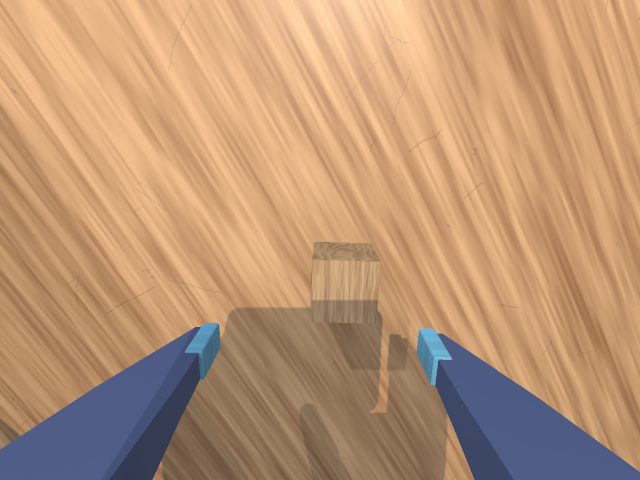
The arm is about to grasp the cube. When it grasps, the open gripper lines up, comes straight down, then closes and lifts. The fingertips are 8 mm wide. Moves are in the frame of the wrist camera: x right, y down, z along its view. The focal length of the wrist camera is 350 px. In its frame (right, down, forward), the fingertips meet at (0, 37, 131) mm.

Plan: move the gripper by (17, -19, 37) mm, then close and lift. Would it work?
Yes

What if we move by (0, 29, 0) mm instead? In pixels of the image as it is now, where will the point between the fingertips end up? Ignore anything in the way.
(318, 415)

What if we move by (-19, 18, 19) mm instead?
(274, 367)

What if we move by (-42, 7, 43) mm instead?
(233, 328)

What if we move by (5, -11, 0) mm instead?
(332, 309)

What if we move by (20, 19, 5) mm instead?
(370, 383)

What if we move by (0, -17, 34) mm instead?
(319, 282)
